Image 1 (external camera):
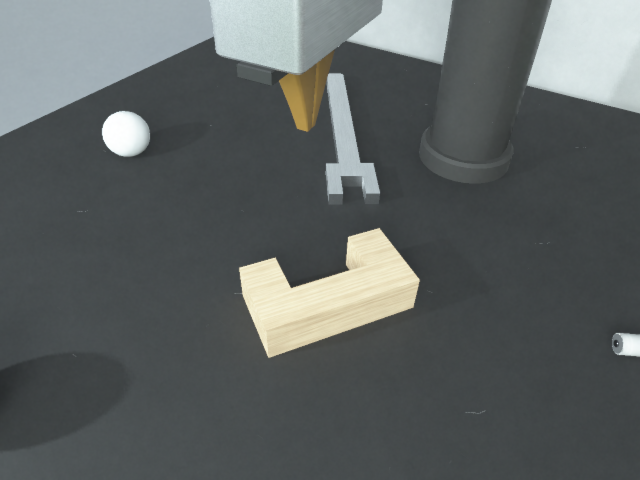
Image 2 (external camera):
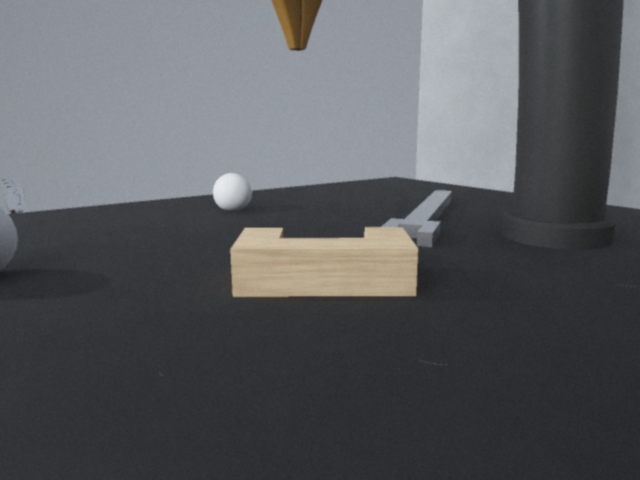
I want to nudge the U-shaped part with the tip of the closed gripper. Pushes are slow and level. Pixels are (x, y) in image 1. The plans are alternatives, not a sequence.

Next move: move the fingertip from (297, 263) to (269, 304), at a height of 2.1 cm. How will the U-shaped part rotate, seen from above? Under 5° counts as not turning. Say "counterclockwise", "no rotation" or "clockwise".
counterclockwise

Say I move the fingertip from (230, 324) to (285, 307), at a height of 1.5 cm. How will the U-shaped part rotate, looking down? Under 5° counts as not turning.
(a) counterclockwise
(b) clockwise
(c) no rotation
c

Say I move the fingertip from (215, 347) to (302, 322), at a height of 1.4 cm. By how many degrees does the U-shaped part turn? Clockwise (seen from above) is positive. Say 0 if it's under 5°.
-8

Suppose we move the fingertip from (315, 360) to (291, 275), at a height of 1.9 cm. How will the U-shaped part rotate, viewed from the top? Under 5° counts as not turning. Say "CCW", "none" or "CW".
CW

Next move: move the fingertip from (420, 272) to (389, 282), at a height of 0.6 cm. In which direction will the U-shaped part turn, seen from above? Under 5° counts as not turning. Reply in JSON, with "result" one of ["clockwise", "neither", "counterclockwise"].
{"result": "neither"}

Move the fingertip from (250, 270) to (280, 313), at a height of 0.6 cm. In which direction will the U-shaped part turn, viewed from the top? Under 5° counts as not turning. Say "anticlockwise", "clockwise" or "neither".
anticlockwise

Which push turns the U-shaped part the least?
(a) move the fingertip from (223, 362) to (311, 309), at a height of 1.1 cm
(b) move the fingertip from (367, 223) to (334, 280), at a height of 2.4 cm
(a)

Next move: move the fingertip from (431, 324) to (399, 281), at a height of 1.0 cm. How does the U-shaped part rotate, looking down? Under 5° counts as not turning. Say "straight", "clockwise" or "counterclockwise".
counterclockwise

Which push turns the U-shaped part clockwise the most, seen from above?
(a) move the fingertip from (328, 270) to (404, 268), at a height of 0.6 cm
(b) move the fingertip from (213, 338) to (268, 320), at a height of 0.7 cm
(a)

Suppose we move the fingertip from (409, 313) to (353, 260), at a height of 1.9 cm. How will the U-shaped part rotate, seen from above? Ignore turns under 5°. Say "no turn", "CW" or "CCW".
CCW
